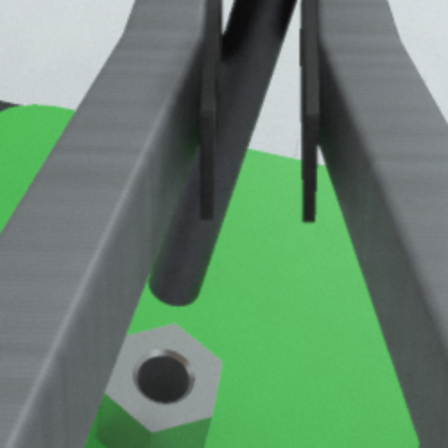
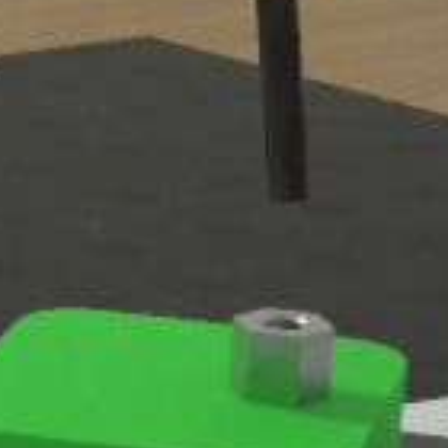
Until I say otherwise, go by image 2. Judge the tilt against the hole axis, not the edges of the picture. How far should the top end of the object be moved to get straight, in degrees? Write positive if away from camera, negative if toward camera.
-5°
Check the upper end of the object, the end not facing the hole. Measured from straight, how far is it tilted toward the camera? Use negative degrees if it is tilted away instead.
-5°
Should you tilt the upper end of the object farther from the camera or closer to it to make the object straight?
closer
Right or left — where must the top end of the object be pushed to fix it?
It must be pushed to the right.
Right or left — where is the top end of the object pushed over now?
It is pushed over to the left.
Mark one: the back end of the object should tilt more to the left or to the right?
right
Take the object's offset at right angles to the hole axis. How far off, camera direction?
1.0 mm too close to the camera.
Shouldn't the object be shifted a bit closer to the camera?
No
